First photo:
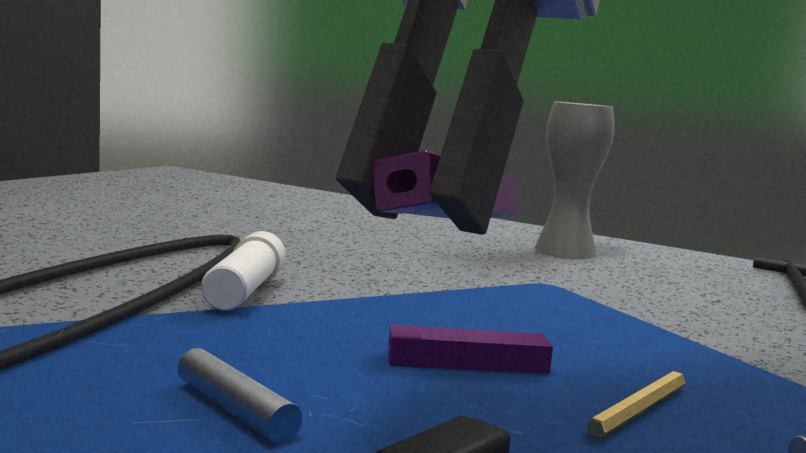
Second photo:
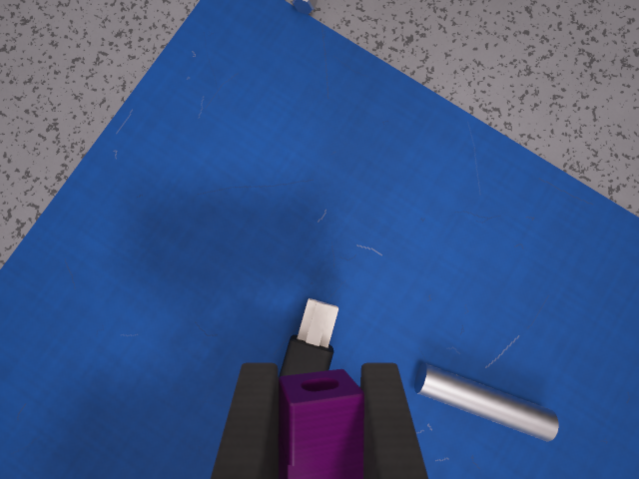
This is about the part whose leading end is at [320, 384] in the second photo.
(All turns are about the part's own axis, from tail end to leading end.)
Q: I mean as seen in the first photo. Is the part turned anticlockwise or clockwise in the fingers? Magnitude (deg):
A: anticlockwise, 17.0°

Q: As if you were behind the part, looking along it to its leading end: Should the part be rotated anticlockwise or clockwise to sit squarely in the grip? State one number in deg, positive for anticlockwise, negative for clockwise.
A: +17.0

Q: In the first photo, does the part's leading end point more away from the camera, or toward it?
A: toward

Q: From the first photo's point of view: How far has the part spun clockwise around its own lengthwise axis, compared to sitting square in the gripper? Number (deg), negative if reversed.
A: -17.0

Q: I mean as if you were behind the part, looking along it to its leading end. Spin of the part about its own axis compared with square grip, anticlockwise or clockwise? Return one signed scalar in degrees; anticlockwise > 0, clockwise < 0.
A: -17.0
